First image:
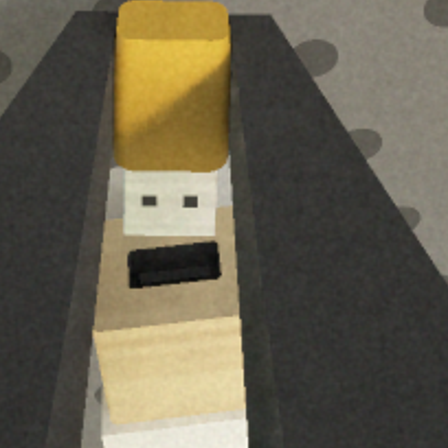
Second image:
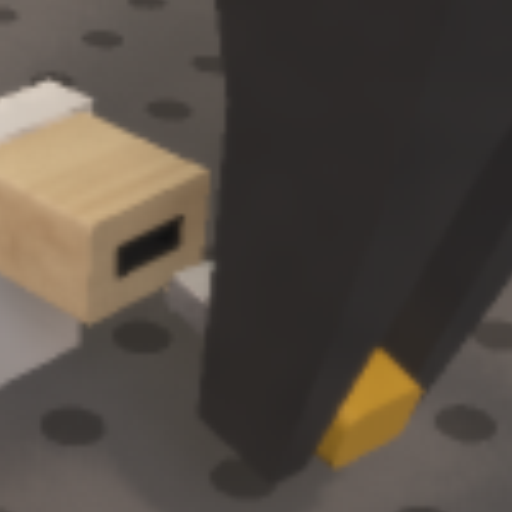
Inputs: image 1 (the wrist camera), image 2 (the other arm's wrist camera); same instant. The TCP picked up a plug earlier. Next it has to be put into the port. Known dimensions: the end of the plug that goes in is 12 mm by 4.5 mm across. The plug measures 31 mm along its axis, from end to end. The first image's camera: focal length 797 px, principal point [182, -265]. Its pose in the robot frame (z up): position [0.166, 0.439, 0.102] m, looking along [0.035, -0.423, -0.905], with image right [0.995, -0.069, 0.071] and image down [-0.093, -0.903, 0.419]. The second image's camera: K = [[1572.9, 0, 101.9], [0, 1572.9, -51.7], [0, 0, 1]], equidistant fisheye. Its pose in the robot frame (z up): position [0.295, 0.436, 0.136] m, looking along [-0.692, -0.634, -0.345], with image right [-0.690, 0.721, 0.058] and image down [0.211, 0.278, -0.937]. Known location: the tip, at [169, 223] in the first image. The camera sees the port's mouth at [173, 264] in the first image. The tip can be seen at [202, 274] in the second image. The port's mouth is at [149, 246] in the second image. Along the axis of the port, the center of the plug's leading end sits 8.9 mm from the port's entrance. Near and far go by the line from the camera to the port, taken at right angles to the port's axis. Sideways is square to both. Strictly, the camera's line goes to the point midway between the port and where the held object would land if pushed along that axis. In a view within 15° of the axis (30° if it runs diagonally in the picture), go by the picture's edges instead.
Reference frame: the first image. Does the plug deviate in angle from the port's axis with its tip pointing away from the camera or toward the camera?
toward

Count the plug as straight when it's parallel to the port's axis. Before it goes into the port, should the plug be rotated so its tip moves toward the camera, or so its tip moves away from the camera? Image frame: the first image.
It should be rotated so its tip moves away from the camera.

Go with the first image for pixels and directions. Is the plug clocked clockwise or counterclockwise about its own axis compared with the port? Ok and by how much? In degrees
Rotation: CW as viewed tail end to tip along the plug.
clockwise, 4°

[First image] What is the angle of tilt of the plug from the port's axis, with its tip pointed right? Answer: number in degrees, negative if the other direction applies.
-6
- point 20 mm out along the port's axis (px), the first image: [162, 167]
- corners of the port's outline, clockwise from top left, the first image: [127, 250], [217, 240], [221, 278], [128, 289]
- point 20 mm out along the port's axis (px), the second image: [272, 310]
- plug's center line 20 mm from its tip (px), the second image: [313, 372]
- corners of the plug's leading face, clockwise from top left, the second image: [172, 273], [240, 248], [230, 276], [162, 301]
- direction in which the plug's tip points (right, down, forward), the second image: [-0.62, -0.47, 0.62]
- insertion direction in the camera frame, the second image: [-0.72, -0.28, 0.63]
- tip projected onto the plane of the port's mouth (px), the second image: [149, 247]
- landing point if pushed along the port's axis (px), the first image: [174, 264]
